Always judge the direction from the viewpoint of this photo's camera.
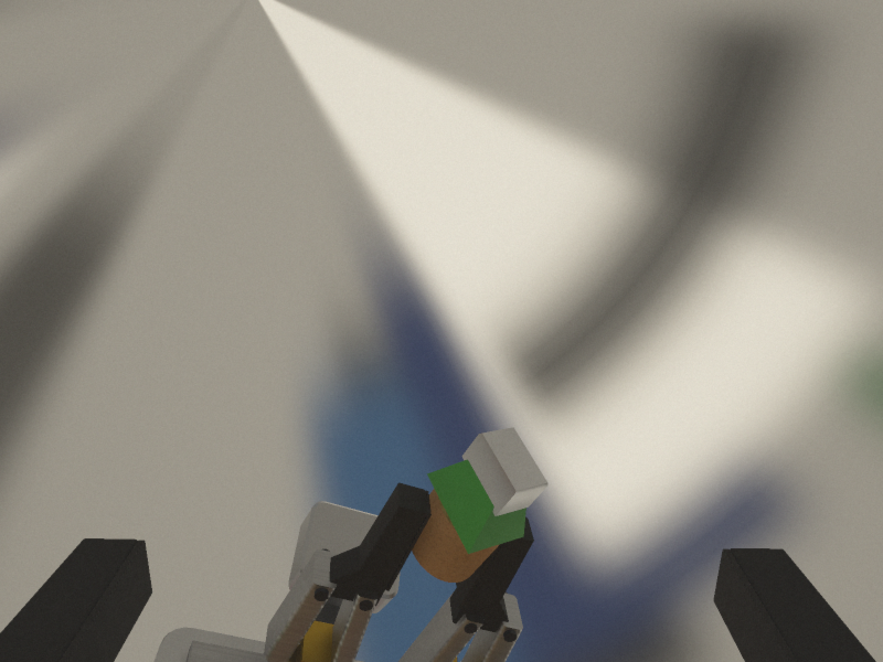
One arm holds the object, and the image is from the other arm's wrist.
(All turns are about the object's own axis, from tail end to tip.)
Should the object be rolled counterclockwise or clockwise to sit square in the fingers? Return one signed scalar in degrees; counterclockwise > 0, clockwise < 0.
-29
